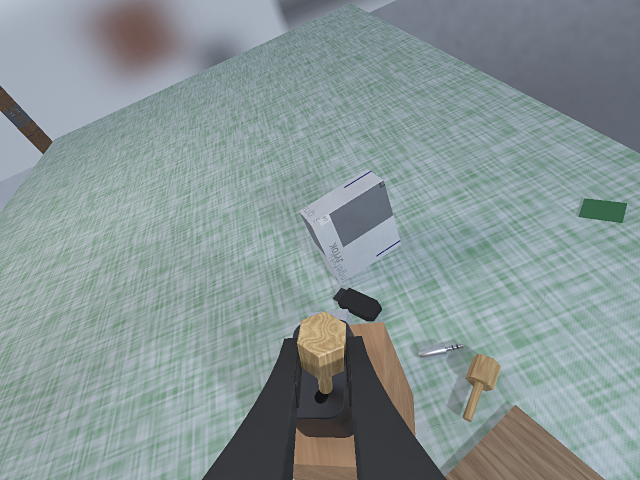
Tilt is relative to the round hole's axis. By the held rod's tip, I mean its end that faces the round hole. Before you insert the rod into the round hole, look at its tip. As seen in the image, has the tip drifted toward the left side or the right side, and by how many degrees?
The left side, 17 degrees
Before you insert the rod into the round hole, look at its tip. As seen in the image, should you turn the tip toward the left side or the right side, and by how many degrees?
The right side, 17 degrees
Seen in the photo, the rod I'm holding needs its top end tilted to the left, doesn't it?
Yes
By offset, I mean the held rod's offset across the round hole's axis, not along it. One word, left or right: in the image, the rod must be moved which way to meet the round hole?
left
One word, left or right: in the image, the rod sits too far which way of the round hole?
right
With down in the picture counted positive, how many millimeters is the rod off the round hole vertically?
-2.6 mm
